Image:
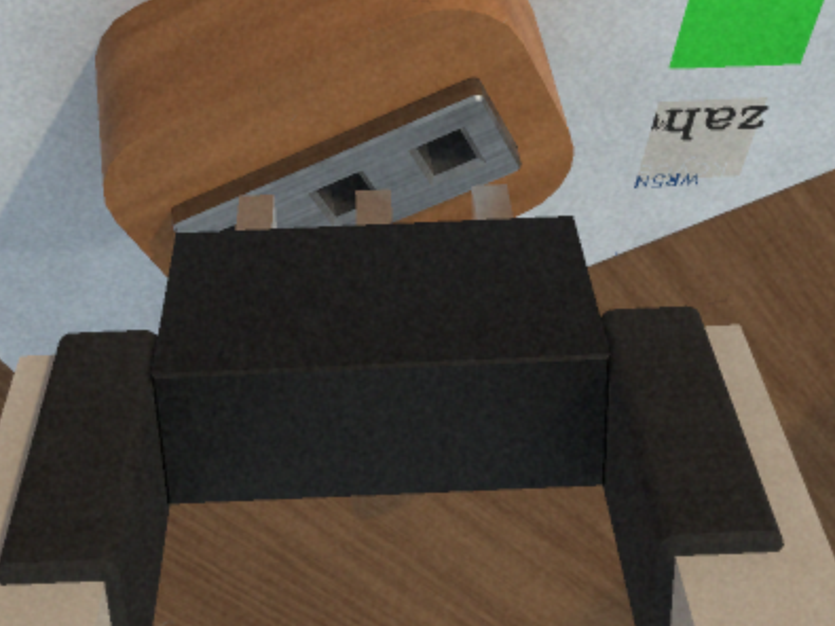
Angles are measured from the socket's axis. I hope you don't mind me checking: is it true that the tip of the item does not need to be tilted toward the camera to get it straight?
No
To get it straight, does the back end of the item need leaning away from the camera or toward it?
Away from the camera
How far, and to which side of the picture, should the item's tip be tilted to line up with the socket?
4° to the left
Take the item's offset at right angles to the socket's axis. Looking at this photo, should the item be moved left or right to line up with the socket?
It should be moved left.
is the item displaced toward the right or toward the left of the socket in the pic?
toward the right
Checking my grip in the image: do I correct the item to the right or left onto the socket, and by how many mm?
Left, 2.6 mm
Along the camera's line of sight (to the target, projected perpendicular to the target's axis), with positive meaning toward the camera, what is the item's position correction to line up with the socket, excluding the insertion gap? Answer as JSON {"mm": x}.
{"mm": -6.2}
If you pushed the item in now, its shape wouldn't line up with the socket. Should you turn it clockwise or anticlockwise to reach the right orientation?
Turn it anticlockwise.
